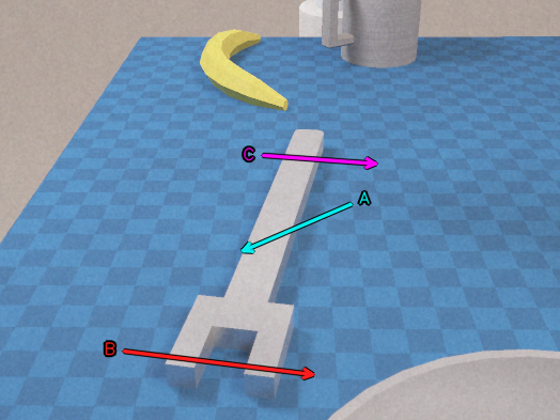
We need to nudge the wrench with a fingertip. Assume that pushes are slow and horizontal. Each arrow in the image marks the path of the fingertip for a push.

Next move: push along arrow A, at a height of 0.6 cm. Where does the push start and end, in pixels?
From (350, 204) to (243, 250)

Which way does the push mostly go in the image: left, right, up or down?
left

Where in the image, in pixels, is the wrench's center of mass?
(273, 237)

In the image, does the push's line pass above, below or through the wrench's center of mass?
Through it

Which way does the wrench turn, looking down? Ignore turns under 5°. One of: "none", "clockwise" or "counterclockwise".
none
